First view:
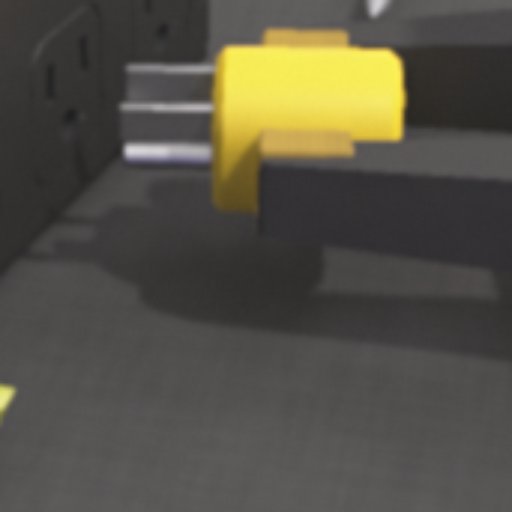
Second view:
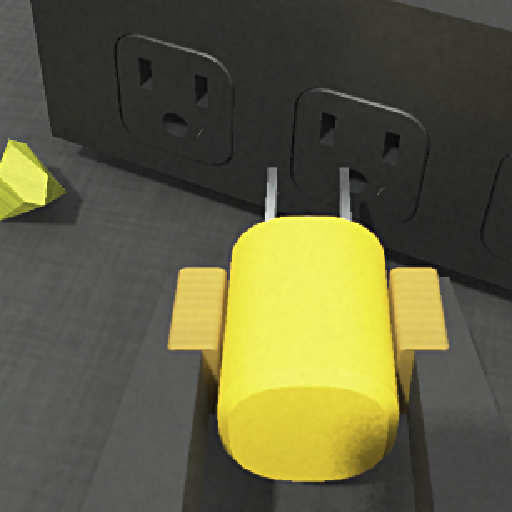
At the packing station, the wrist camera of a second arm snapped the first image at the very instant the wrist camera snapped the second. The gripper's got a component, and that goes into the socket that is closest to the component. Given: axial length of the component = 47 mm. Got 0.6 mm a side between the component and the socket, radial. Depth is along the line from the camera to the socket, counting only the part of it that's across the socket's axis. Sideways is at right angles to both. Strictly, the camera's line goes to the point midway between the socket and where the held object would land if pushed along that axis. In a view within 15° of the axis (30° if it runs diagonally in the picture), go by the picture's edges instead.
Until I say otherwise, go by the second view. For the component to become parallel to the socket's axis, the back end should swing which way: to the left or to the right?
Left
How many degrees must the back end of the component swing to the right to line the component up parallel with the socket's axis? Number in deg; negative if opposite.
-21
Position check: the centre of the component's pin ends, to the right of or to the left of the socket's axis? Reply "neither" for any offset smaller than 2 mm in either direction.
Left
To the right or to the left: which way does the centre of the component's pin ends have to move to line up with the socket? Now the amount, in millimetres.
4.1 mm right
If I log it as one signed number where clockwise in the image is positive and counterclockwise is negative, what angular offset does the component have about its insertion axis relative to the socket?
-4°
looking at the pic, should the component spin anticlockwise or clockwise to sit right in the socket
clockwise
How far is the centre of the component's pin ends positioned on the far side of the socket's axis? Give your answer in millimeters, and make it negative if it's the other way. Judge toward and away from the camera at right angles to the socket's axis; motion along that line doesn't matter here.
2.3
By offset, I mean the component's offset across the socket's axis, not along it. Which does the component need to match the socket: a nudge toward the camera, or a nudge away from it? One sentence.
It needs a nudge toward the camera.
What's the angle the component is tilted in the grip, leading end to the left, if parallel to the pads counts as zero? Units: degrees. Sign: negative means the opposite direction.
0
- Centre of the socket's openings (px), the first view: [68, 95]
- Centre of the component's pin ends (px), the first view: [123, 127]
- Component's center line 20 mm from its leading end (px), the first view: [236, 130]
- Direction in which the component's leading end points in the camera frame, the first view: [-1.00, -0.04, 0.07]
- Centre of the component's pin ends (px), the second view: [308, 199]
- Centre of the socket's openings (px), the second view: [356, 159]
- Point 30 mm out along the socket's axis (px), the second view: [297, 267]
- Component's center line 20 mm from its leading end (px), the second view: [308, 284]
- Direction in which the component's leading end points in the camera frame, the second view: [0.00, -0.62, 0.79]
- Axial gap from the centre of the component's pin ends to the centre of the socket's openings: 13.3 mm
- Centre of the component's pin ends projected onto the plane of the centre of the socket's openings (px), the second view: [333, 156]
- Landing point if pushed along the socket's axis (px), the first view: [56, 111]
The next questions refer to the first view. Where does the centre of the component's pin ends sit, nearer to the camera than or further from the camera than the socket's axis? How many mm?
3.4 mm nearer
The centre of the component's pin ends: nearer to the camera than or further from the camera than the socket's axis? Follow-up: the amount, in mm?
3.4 mm nearer
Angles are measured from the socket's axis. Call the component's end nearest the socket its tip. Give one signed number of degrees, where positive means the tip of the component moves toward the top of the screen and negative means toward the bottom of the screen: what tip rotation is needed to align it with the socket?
12
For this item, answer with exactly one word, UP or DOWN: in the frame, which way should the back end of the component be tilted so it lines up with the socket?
DOWN
